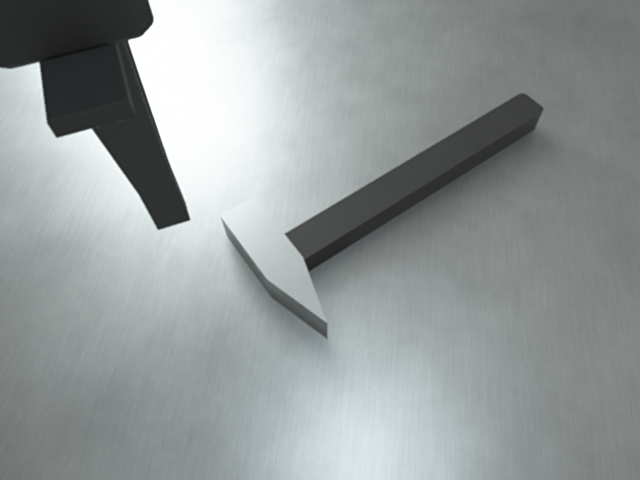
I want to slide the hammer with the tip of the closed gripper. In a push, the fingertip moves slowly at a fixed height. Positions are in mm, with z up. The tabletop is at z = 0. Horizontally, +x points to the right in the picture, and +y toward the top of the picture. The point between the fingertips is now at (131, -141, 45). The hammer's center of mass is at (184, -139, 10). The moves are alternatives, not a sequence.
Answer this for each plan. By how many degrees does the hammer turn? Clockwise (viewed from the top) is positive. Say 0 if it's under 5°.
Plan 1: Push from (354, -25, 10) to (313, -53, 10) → 0
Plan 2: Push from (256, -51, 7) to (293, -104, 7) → 22
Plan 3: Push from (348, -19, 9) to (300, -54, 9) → 0
